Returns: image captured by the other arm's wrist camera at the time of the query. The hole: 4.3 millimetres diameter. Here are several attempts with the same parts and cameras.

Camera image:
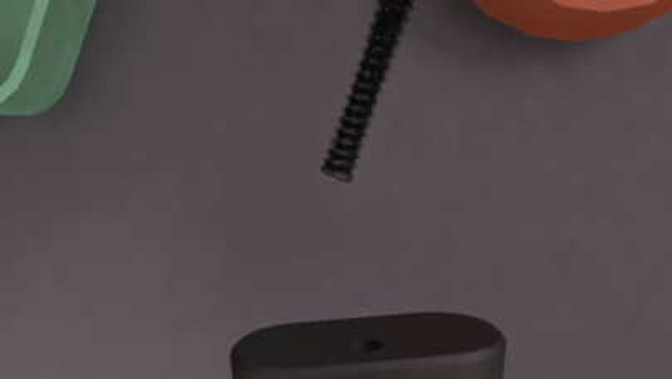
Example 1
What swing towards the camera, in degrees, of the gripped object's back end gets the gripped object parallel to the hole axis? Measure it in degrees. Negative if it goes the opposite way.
-1

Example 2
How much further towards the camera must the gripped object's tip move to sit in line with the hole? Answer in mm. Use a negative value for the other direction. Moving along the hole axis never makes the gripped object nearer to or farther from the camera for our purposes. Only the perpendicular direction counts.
0.9

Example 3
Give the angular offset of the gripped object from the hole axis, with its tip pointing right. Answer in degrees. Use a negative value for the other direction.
-22

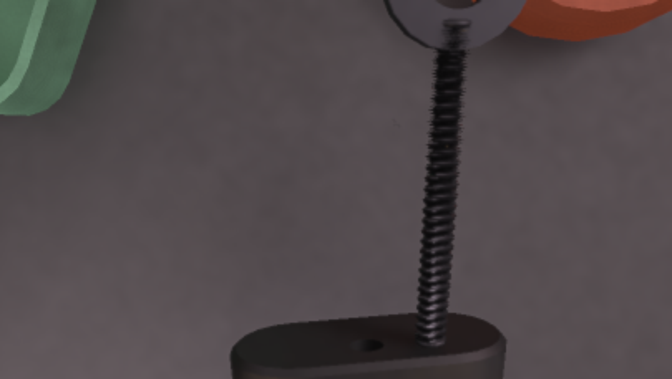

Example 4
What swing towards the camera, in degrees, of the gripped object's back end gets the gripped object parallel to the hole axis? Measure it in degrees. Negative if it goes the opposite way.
-1

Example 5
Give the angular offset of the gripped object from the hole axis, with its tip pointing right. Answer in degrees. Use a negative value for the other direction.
-2

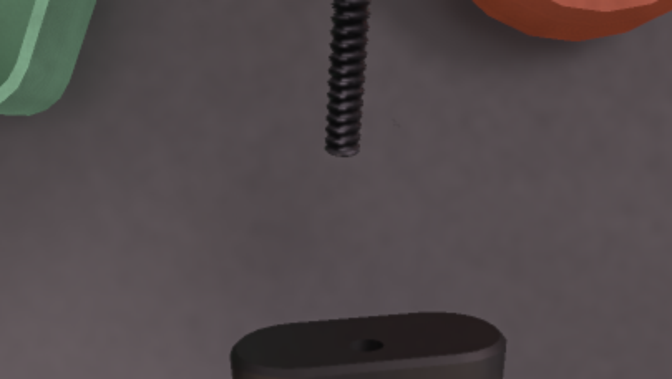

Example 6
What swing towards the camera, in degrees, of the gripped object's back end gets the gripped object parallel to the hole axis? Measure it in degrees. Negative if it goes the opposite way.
-14

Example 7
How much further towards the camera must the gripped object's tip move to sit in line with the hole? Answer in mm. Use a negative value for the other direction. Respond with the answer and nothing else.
0.4

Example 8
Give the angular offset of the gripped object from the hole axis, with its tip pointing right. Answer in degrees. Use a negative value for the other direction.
-5

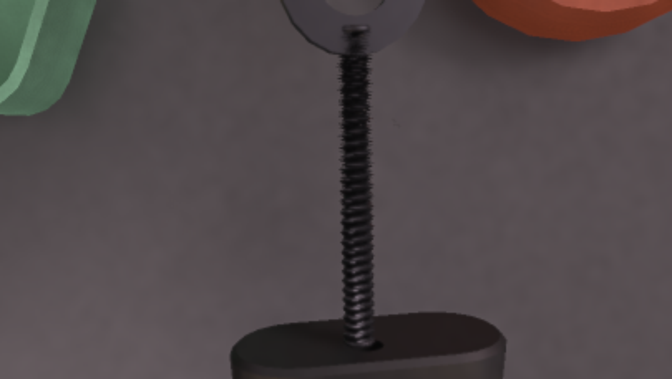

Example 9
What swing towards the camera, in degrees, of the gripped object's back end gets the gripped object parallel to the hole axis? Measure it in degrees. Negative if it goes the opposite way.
1

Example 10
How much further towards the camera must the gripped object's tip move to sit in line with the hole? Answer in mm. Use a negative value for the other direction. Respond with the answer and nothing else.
0.4

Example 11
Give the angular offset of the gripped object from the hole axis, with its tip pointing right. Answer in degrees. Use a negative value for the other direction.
0

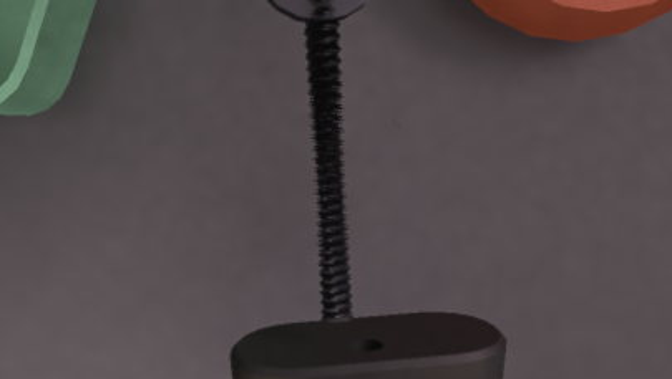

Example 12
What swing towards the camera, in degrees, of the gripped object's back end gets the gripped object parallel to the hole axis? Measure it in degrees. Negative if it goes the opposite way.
6

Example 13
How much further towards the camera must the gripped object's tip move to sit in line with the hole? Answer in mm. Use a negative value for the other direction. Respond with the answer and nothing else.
-0.8

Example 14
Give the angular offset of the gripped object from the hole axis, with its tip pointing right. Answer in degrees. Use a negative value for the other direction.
2

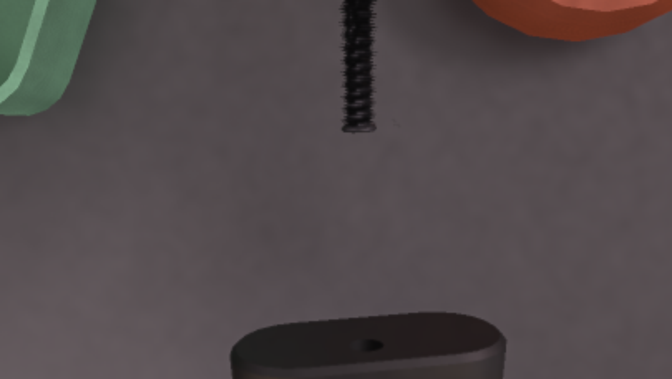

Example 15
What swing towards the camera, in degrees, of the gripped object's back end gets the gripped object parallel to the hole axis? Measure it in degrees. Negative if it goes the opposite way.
-2

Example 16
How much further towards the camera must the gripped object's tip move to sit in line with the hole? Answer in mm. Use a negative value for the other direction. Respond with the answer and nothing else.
1.1

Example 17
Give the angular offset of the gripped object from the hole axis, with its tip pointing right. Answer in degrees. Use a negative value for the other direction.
0

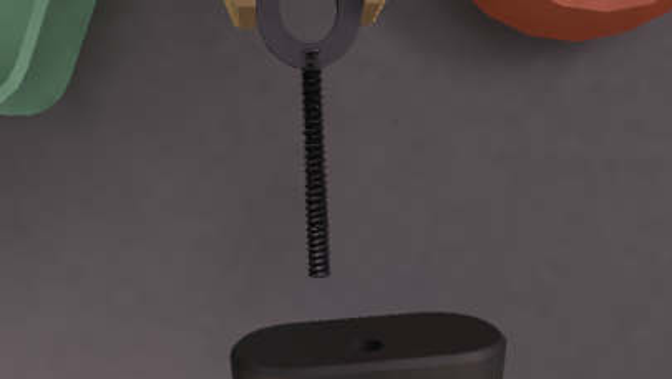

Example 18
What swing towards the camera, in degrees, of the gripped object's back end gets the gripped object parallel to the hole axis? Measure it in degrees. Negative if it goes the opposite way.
0

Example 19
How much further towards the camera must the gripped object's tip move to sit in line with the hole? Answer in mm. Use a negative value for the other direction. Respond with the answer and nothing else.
33.7

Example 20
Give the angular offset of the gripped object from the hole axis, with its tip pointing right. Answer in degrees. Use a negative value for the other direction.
0

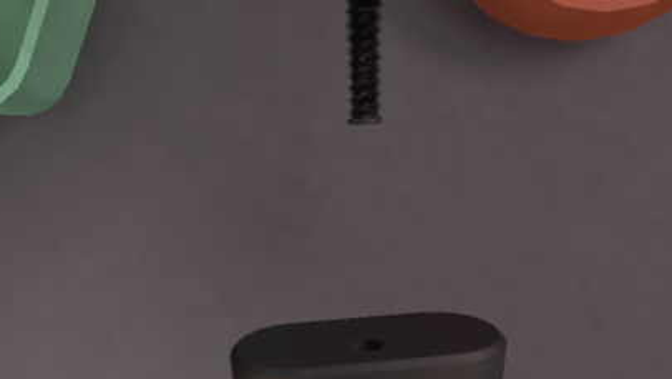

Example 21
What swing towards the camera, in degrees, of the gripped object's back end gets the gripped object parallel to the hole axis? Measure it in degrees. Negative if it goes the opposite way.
0

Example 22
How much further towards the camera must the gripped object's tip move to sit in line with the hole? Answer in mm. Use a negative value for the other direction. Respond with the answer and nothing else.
0.0

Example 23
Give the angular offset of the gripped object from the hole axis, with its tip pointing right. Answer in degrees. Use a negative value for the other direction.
0
